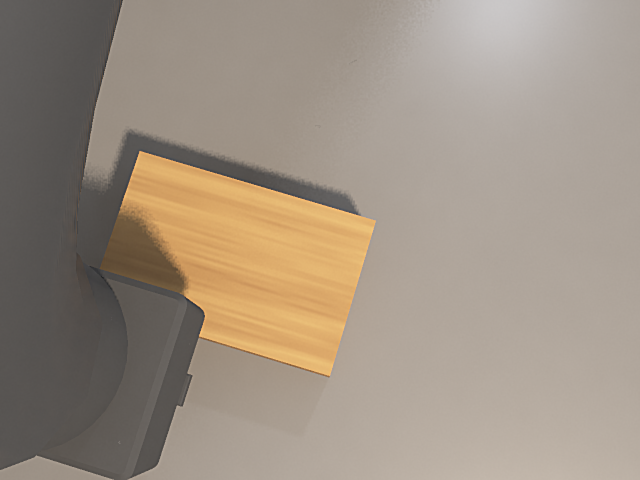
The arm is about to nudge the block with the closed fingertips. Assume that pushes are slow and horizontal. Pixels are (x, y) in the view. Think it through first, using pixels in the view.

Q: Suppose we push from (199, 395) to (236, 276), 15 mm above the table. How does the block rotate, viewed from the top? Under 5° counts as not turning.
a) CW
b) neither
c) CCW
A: Center of mass: (236, 267)
Looking along the push, its line passes 1 mm right of the center of mass.
That leaves almost no lever to turn it.
Answer: b
